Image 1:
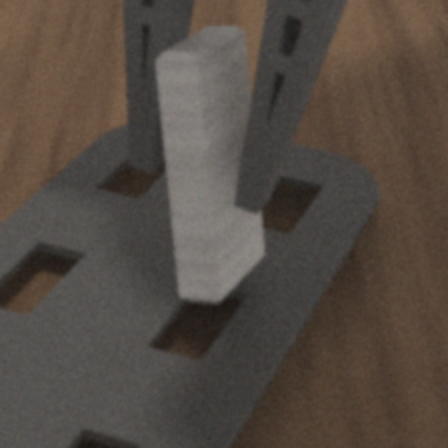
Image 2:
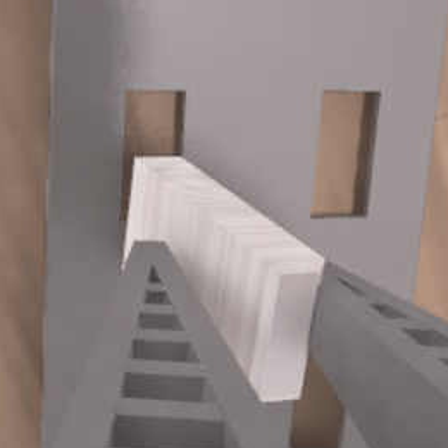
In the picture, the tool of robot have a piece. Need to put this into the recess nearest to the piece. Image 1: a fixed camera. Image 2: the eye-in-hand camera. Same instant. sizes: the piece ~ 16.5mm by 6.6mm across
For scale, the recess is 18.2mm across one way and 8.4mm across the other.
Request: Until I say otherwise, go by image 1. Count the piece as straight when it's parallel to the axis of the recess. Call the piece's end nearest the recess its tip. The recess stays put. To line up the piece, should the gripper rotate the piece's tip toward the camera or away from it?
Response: Rotate the tip 8.6° away from the camera.
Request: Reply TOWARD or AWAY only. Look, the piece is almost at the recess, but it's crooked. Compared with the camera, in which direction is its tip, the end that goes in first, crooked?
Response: TOWARD
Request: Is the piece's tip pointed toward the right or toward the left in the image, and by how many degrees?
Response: Toward the right, 8.1°
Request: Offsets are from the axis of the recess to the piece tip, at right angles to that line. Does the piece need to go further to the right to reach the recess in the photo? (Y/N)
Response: N
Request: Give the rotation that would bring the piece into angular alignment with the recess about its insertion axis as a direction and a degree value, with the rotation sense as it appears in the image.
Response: anticlockwise 2.2 deg
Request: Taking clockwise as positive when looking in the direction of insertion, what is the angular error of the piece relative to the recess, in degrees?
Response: 2.2°
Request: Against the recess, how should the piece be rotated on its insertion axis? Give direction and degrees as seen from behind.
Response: Anticlockwise 2.2°
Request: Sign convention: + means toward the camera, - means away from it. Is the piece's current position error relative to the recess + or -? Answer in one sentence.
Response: The error is -.
